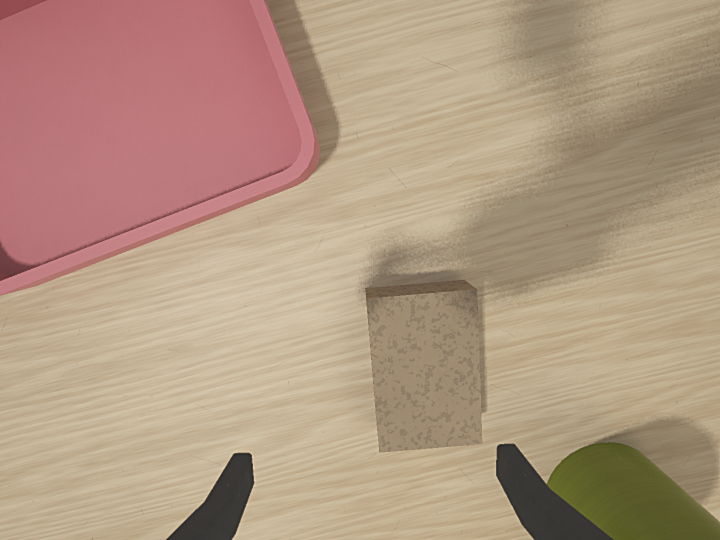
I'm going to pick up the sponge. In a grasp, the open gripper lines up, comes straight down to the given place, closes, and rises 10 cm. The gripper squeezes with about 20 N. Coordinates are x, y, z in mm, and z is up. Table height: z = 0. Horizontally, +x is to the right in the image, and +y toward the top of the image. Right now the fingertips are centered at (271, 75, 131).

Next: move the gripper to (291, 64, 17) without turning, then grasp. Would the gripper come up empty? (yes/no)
yes
